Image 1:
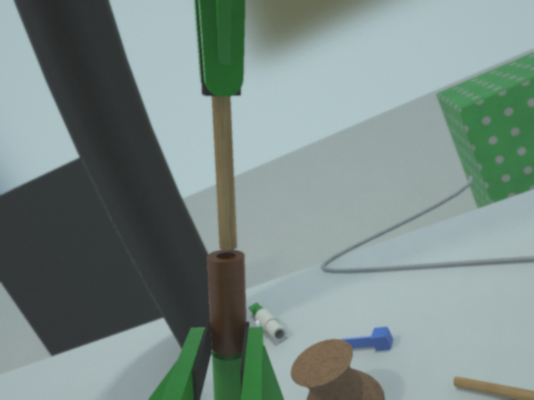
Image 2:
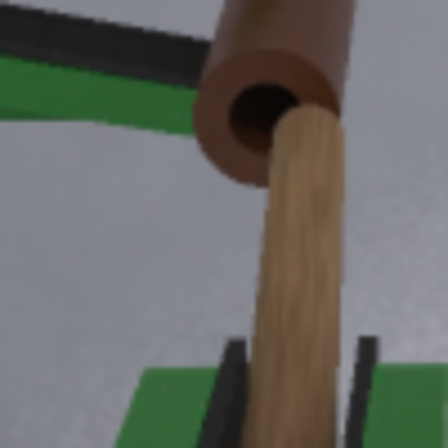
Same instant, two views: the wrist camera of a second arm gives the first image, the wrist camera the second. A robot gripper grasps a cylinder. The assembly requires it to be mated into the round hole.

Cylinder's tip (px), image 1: [228, 247]
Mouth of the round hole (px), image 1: [225, 255]
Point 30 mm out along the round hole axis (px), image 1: [222, 152]
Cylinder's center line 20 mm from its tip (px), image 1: [225, 180]
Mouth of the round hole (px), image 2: [266, 118]
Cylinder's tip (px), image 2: [309, 139]
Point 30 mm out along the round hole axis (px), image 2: [230, 288]
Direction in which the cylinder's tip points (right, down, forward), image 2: [-0.07, -0.21, 0.98]
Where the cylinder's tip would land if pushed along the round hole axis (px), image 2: [310, 133]
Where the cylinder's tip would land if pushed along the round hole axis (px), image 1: [228, 251]
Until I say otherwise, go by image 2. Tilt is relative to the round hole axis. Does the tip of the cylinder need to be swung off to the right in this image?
Yes.
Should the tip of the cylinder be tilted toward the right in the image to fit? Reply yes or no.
yes
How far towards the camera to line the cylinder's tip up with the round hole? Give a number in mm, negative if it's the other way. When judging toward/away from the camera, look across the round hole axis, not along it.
0.5
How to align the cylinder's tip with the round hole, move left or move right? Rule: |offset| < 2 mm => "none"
Left
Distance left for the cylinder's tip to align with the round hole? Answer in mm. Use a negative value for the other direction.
3.4
